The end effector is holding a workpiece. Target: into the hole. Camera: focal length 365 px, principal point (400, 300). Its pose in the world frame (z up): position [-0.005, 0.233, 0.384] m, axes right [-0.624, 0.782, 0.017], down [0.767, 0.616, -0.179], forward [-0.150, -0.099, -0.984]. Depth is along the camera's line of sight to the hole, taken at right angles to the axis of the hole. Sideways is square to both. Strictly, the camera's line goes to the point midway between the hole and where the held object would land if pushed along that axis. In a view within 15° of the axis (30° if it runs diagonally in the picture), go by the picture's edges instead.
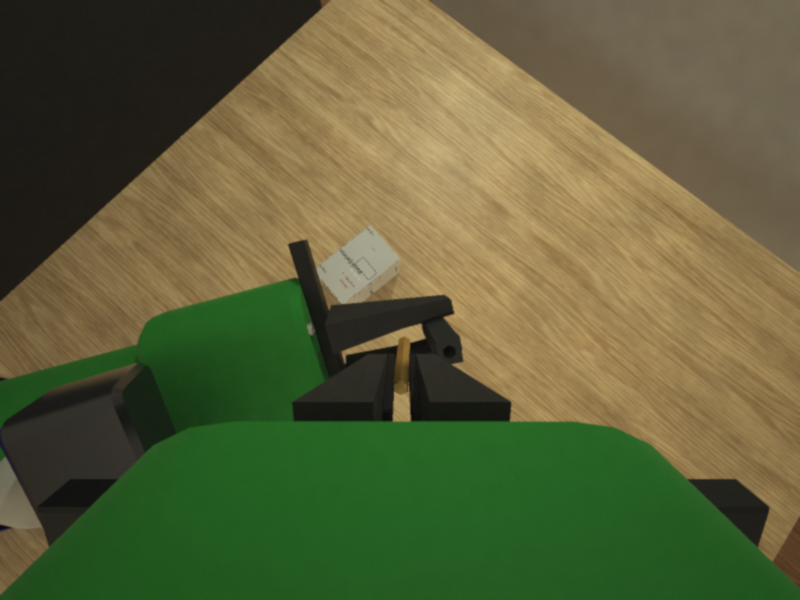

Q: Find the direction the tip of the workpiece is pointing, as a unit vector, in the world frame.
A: [-0.36, -0.21, -0.91]

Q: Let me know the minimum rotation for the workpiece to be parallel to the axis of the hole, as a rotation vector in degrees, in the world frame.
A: [-3, -7, 3]

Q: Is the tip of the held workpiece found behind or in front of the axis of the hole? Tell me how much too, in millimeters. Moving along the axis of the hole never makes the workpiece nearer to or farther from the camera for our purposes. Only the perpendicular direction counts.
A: in front, 10 mm

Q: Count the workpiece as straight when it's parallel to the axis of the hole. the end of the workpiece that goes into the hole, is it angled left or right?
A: right

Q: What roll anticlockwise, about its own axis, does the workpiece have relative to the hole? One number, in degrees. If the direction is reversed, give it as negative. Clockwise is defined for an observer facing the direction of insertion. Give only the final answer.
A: -12

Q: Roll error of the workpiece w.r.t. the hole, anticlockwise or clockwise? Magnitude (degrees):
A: clockwise, 12°

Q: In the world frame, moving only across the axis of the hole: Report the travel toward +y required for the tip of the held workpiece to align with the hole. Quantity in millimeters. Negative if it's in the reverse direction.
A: +14

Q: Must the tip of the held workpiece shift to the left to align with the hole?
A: no

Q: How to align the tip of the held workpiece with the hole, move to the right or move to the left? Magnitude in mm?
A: right, 12 mm

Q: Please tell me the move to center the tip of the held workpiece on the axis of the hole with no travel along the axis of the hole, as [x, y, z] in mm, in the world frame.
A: [-7.0, 14.0, -2.3]

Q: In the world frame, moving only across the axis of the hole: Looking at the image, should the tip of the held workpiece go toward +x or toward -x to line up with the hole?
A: -x

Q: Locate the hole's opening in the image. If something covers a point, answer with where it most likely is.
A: (449, 352)

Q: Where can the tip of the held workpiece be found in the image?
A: (404, 341)

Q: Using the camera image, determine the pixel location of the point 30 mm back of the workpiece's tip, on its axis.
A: (400, 384)

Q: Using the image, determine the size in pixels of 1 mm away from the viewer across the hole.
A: 2.8

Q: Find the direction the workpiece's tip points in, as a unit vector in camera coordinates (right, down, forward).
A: [0.04, -0.24, 0.97]

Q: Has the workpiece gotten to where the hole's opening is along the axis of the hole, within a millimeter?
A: yes

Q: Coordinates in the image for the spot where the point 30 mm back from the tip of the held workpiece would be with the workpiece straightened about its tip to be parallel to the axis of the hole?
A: (415, 378)

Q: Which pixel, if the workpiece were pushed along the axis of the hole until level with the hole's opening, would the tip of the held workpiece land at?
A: (404, 341)
